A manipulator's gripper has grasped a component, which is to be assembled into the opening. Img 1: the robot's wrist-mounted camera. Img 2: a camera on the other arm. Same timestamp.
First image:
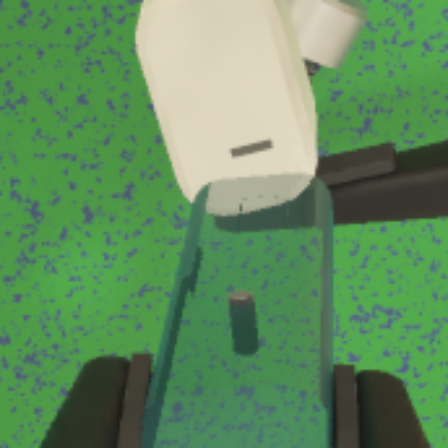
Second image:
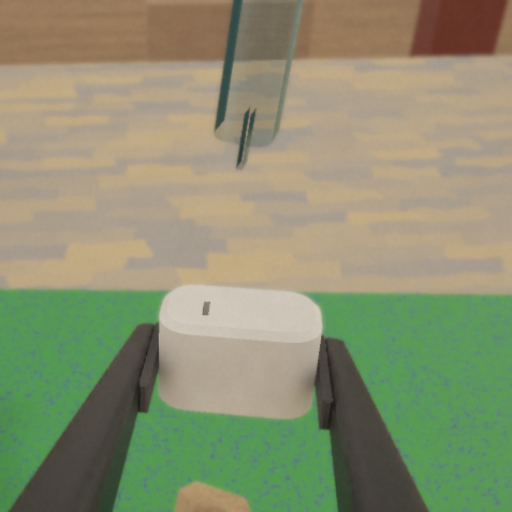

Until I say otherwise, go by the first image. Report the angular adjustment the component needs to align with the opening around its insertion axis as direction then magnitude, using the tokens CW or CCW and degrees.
CCW 9.5

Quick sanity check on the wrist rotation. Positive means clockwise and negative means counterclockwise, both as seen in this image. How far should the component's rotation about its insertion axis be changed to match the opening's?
-9.5°

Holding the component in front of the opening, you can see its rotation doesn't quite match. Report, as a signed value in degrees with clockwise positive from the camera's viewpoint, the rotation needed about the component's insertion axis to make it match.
-9.5 degrees

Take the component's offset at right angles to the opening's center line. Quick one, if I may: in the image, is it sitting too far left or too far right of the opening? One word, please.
right

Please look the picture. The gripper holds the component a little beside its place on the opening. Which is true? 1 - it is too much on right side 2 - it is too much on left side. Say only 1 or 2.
1

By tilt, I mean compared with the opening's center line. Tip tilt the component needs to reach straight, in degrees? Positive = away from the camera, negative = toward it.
-5.0°

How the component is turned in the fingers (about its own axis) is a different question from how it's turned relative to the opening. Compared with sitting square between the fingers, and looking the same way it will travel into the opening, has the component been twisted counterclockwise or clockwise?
counterclockwise

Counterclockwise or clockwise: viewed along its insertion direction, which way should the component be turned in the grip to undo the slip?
It should be turned clockwise in the grip.

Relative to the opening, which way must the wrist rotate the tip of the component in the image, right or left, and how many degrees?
Left, 1.5 degrees

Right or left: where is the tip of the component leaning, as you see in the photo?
right

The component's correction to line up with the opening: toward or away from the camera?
Away

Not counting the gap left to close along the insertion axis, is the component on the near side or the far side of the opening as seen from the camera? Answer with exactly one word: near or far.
near

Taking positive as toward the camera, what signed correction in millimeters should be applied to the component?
-5 mm
